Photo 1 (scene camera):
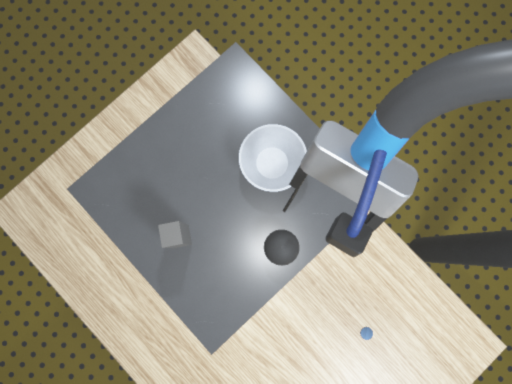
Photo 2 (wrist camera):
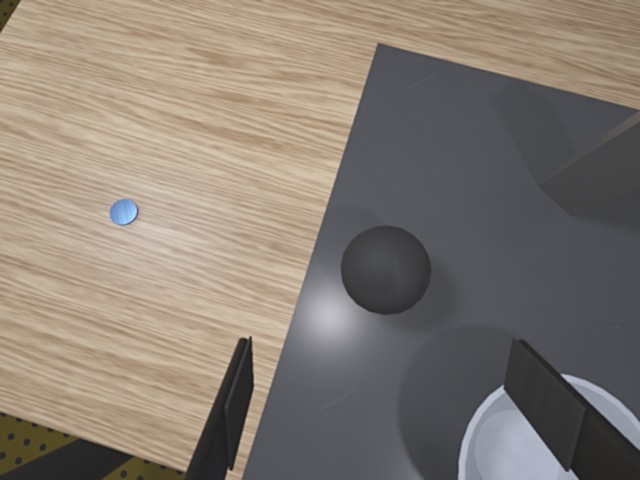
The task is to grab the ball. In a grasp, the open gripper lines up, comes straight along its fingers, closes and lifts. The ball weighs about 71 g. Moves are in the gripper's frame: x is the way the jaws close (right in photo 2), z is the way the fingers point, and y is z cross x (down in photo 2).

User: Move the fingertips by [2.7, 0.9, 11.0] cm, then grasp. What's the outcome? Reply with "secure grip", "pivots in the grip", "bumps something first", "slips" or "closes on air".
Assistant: secure grip

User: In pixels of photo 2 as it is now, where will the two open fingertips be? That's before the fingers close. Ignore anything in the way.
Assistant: [320, 277] and [460, 278]

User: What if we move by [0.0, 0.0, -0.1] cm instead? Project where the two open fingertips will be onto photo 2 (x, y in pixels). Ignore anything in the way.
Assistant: [253, 363] and [508, 364]

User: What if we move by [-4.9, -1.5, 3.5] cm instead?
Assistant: [160, 288] and [369, 289]

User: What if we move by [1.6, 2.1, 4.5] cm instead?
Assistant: [301, 344] and [485, 345]
